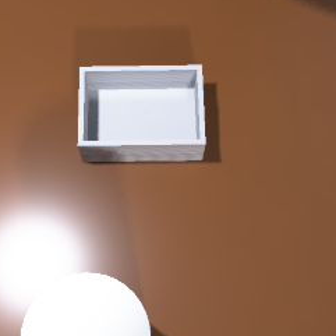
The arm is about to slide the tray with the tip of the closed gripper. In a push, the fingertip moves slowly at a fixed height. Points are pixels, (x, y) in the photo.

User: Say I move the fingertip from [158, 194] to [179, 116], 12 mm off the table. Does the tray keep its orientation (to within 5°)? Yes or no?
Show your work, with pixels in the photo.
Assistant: In the photo, it goes mostly up.
The center of mass is at [141, 116].
The push's line passes right of the center of mass.
Pushing up, right of the center of mass, turns it counterclockwise.
Answer: No
